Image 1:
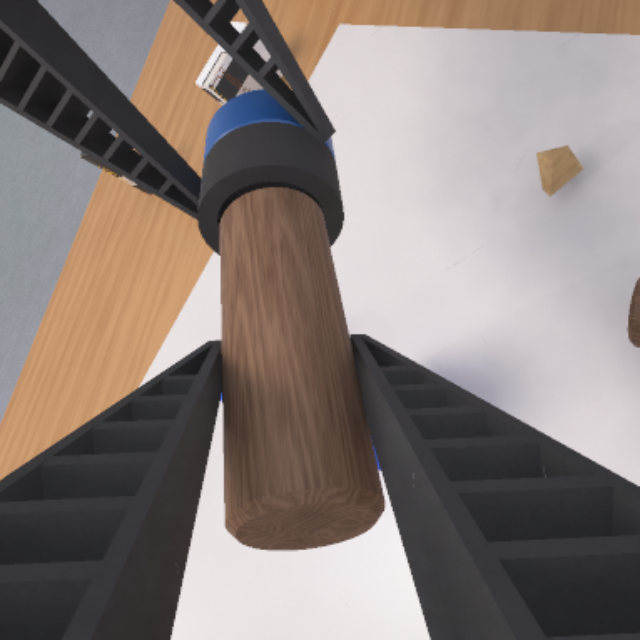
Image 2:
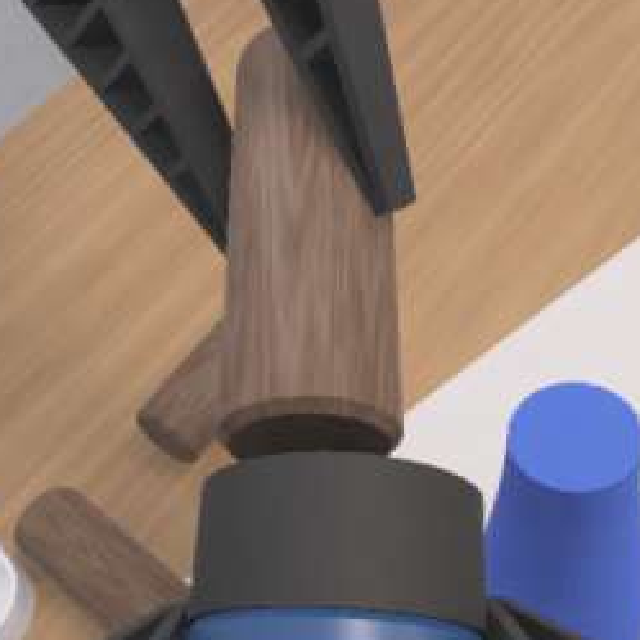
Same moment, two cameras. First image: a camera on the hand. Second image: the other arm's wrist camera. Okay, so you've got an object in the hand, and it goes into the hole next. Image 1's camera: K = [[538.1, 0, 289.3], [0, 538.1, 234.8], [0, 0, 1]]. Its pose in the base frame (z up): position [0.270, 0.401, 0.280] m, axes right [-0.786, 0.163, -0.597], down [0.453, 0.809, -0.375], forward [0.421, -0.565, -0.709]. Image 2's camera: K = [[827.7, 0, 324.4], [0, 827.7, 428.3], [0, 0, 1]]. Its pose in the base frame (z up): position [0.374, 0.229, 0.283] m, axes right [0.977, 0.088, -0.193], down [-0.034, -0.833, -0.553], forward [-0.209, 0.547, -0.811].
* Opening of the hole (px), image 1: (271, 222)
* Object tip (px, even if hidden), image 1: (271, 222)
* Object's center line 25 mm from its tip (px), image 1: (279, 285)
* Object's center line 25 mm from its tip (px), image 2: (310, 321)
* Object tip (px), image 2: (309, 448)
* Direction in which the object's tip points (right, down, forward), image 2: [0.00, 0.91, -0.41]
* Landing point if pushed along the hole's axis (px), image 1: (271, 205)

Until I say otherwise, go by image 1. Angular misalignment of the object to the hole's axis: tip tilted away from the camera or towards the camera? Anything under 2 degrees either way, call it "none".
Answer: none
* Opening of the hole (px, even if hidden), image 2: (341, 501)

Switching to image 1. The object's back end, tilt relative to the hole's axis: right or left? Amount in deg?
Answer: 3 degrees right
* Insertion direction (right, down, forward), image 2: [-0.05, 0.92, -0.38]
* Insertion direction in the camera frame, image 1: [-0.04, -0.72, 0.69]

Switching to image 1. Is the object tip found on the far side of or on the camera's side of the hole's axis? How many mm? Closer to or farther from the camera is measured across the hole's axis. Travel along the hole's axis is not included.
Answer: 7.4 mm to the camera's side
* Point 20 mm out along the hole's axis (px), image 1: (272, 269)
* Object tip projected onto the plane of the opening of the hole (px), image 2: (307, 491)

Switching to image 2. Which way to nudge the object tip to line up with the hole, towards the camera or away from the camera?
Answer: Away

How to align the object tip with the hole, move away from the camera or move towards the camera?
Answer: Away
